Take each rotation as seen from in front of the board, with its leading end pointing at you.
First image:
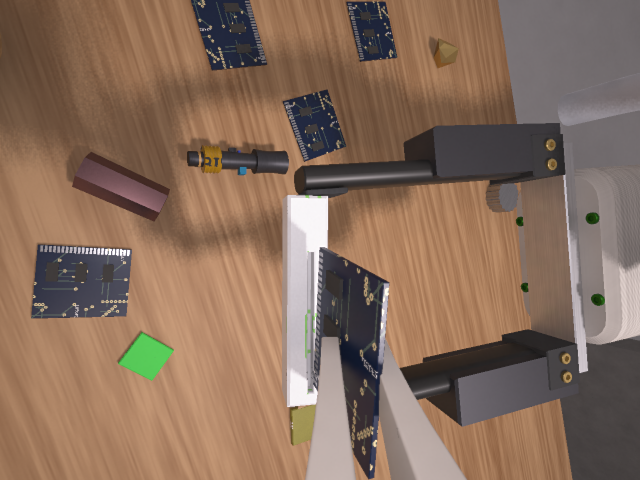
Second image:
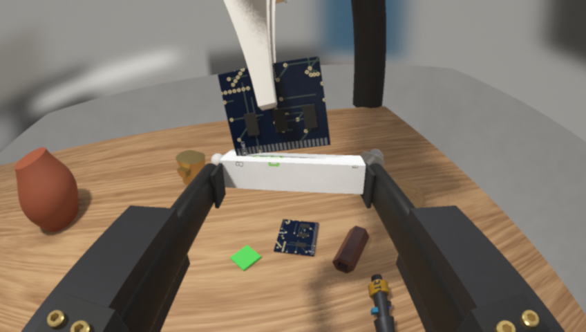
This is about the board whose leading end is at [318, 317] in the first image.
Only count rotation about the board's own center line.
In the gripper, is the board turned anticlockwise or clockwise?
anticlockwise
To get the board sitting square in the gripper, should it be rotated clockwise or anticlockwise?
clockwise
